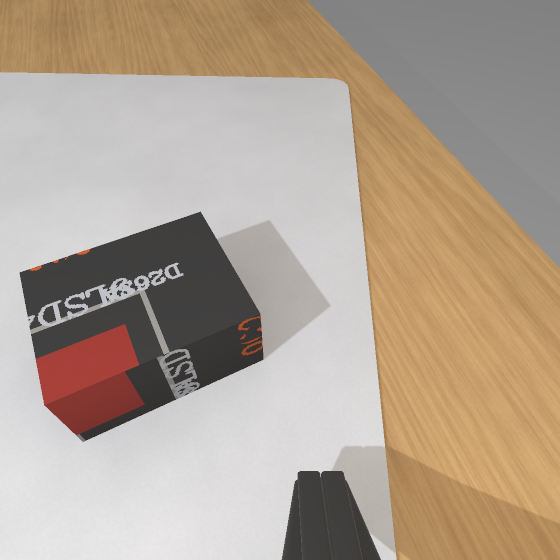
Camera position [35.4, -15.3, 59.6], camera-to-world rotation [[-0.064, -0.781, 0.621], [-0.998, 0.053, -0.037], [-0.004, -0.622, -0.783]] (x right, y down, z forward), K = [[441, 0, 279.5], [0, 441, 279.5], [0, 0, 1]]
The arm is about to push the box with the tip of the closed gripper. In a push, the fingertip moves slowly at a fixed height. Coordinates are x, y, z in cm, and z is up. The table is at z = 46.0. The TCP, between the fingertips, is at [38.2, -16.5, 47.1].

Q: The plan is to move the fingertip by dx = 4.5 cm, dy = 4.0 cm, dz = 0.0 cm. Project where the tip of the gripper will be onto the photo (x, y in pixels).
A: [179, 350]

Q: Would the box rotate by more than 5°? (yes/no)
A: no
